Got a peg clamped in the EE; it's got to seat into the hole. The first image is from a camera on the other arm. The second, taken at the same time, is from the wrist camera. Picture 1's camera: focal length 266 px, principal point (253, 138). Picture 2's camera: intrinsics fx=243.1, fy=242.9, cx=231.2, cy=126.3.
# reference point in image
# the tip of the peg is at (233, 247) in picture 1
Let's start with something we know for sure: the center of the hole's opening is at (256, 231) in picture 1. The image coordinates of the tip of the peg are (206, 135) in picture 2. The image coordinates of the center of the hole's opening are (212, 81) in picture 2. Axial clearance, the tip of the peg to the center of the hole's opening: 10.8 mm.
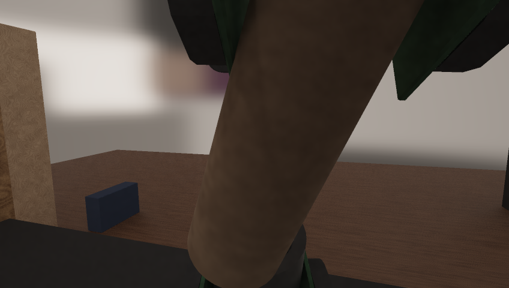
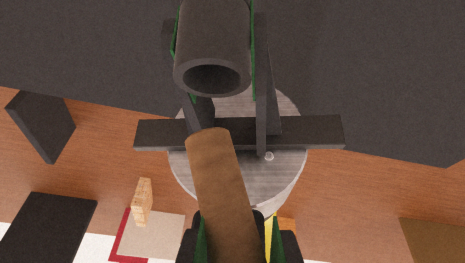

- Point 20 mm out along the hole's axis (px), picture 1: (258, 146)
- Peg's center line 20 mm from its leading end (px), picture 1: (280, 127)
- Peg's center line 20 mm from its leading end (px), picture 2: (224, 204)
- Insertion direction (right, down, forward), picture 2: [0.01, -0.95, 0.32]
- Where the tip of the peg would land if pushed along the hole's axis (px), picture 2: (208, 102)
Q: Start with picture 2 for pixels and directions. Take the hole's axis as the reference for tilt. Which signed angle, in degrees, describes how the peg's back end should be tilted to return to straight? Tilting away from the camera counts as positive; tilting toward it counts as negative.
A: +2°
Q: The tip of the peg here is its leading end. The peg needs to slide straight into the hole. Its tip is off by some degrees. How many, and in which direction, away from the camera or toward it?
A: 2 degrees, away from the camera.
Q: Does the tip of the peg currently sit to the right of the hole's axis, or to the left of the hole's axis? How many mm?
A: 0.9 mm left
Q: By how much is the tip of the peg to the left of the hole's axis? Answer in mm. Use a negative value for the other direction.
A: 0.9
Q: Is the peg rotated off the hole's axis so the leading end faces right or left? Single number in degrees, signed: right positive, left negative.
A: -16
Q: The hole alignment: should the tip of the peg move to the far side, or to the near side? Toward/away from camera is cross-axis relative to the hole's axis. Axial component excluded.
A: Near side
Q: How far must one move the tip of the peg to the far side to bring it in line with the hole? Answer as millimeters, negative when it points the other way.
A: -13.2
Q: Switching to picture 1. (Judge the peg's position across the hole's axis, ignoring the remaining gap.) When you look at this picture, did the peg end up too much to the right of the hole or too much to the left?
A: left
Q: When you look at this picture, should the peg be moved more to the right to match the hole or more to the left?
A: right
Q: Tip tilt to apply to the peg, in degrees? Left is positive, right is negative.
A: -16°
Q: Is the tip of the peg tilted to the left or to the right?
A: The tip is tilted to the left.
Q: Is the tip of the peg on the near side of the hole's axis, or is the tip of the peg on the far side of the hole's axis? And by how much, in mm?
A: 12.7 mm to the near side
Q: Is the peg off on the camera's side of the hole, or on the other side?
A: the camera's side
